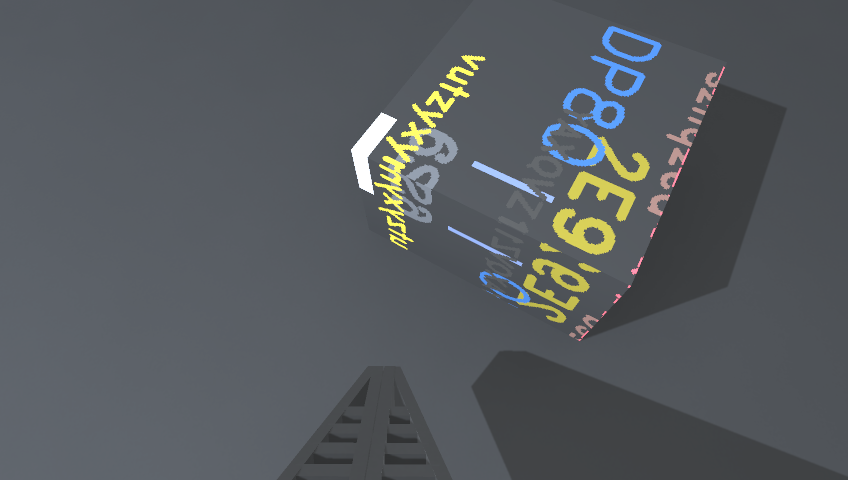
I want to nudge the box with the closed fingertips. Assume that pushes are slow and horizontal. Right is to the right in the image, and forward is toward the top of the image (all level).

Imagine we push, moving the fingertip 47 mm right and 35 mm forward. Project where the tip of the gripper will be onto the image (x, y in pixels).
[575, 243]

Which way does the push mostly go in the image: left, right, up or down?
right

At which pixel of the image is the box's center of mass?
[533, 152]

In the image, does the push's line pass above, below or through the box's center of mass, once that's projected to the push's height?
Below it

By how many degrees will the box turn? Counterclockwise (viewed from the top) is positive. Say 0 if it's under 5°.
14
